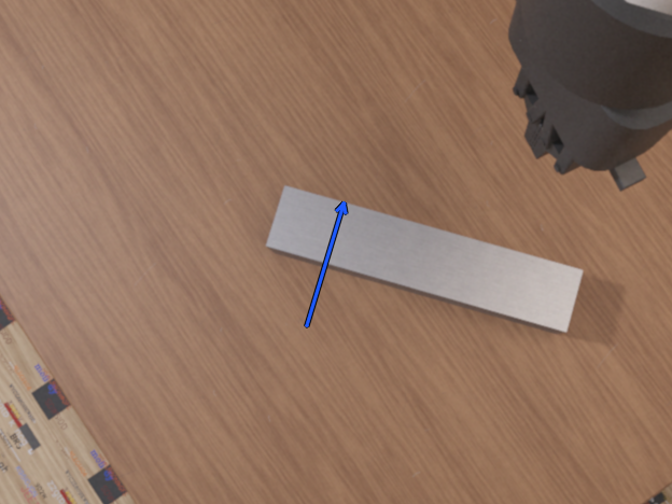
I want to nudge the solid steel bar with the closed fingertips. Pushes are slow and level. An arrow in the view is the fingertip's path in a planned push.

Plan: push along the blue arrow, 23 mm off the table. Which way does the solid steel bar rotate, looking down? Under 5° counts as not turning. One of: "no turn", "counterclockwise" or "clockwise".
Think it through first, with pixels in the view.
The push goes from [306, 325] to [343, 203].
In the view, it goes mostly up.
The center of mass is at [423, 261].
The push's line passes left of the center of mass.
Pushing up, left of the center of mass, turns it clockwise.
Answer: clockwise
